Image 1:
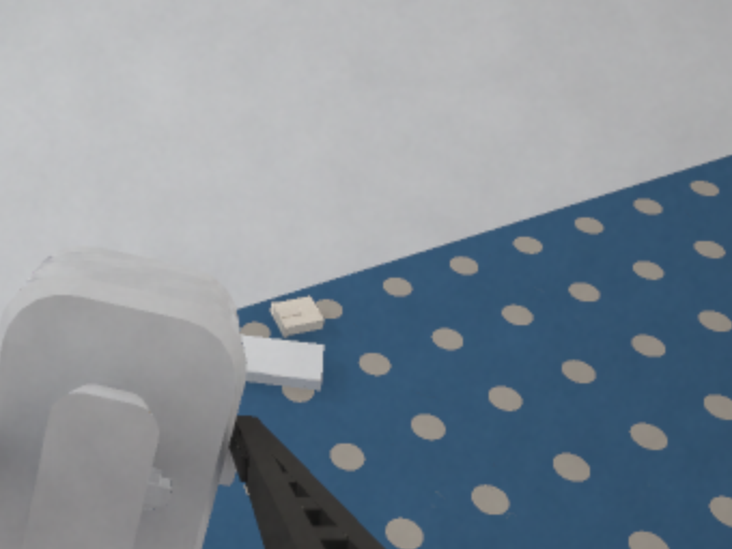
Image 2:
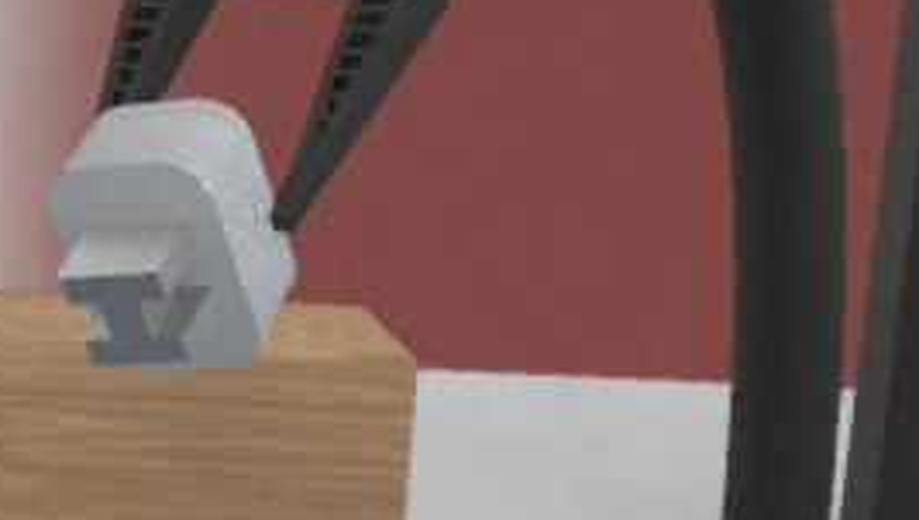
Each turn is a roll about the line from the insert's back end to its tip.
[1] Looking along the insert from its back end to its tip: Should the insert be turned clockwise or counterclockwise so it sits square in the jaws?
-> Counterclockwise

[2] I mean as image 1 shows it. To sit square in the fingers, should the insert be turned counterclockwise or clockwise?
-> Counterclockwise
